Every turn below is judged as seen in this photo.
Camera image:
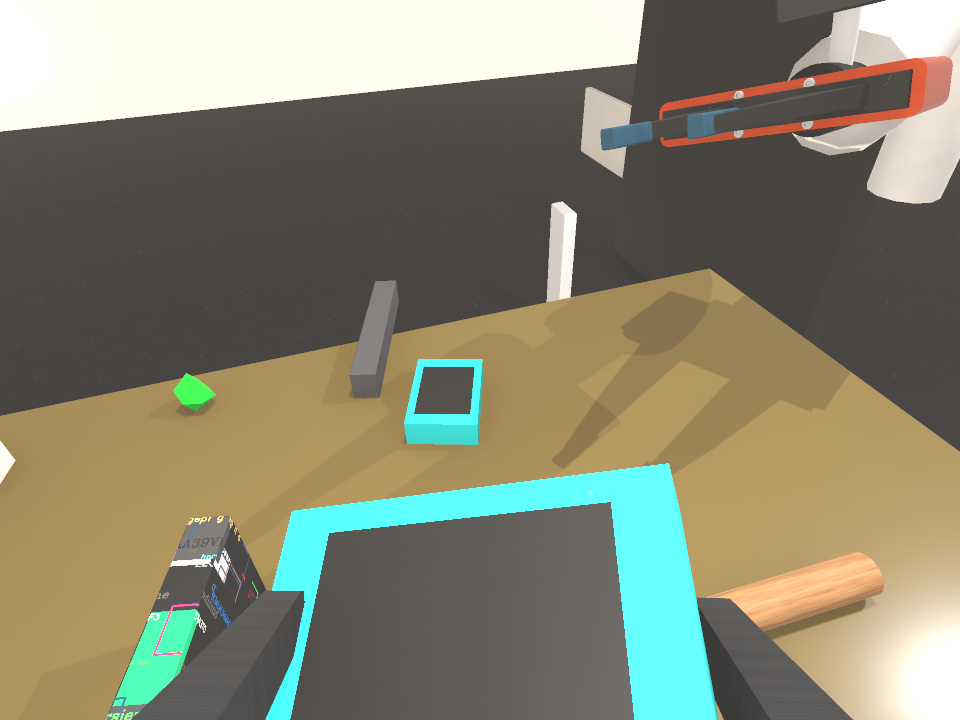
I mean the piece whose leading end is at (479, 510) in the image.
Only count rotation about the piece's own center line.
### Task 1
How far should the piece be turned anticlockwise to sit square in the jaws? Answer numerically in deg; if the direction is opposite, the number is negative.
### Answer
-19
